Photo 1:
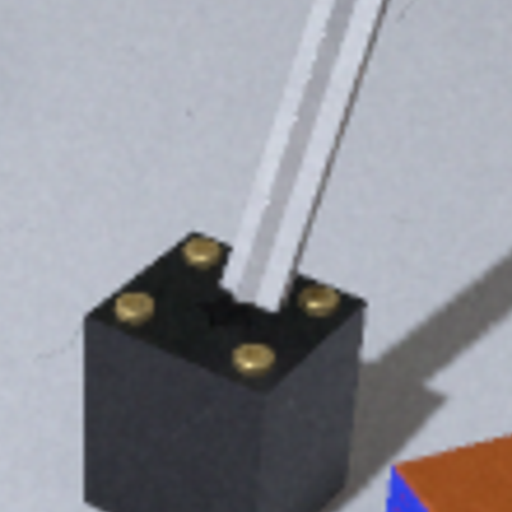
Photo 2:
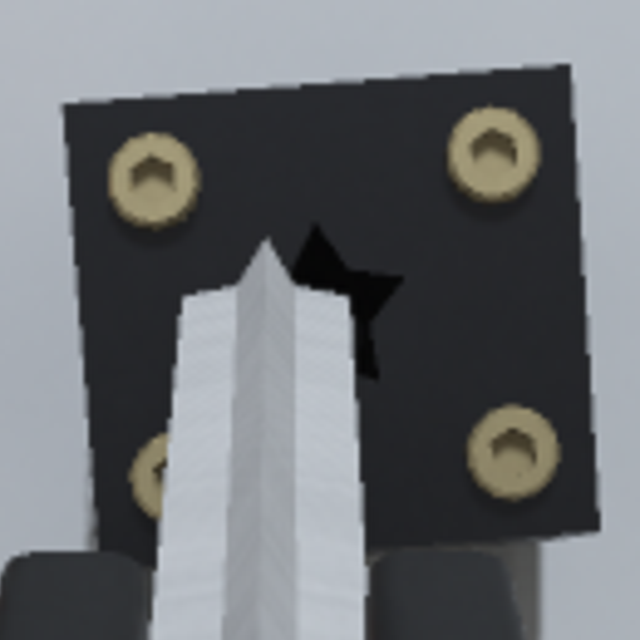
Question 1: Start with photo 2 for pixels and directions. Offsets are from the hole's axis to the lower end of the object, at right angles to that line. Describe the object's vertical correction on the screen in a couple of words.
Move it up
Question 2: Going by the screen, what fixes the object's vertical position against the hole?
Bring it higher
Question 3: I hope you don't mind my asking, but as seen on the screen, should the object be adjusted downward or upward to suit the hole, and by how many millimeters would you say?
Upward, 0.9 mm
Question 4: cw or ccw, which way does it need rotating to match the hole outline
ccw
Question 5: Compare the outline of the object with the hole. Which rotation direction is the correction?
Counterclockwise
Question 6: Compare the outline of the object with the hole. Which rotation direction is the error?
Clockwise
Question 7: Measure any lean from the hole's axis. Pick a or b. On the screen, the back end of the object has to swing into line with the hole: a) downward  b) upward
b
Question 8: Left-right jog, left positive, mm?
-3.6 mm
